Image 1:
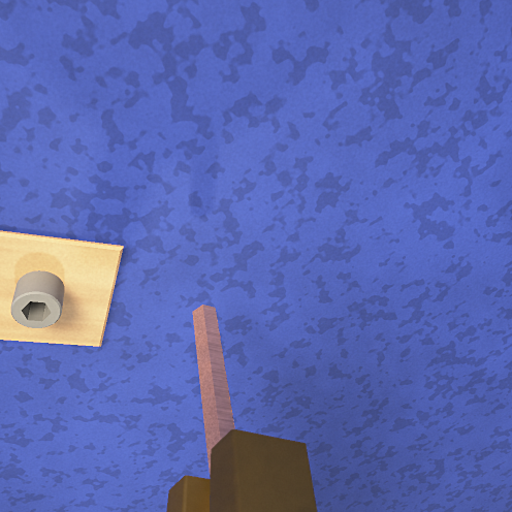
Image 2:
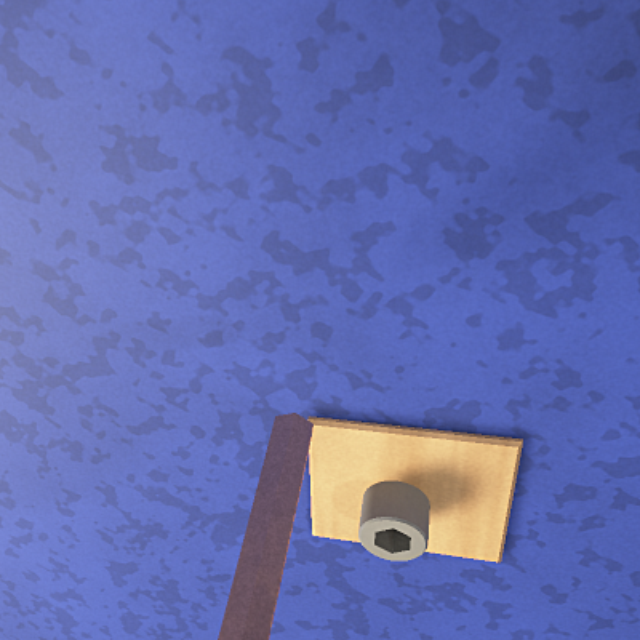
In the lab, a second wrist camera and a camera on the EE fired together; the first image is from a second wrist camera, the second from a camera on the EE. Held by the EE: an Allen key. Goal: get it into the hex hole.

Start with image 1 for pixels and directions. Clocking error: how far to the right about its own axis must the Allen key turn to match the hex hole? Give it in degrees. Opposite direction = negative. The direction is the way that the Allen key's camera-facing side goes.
-7
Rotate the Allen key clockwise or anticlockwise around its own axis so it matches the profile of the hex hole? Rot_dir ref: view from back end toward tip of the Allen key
Anticlockwise
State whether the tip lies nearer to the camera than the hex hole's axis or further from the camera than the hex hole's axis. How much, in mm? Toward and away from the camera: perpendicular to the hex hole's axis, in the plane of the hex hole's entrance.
7 mm nearer
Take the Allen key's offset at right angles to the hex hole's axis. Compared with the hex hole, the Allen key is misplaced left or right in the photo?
Right
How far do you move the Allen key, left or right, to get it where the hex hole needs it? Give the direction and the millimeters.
40 mm left
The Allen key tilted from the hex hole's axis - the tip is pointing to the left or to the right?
Right
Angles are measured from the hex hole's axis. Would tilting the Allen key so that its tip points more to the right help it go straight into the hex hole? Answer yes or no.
no
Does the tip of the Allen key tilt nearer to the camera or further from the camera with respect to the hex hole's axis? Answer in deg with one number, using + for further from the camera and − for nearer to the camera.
1
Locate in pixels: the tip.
(204, 313)
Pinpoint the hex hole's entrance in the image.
(36, 311)
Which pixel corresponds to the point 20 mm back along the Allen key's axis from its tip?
(213, 379)
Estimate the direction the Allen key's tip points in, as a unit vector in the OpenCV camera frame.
[-0.13, -0.50, 0.86]
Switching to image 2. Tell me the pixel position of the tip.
(294, 425)
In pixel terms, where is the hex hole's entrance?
(392, 541)
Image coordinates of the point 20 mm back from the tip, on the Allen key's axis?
(266, 544)
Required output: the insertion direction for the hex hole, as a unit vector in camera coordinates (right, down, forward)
[0.26, -0.61, 0.75]
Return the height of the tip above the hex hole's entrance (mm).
11
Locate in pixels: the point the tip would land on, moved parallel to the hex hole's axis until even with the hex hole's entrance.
(306, 372)
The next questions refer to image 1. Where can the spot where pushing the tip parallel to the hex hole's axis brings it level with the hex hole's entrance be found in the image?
(198, 283)
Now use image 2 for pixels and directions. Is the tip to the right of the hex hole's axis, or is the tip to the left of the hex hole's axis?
Left
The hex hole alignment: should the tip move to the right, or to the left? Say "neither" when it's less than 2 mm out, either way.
Right
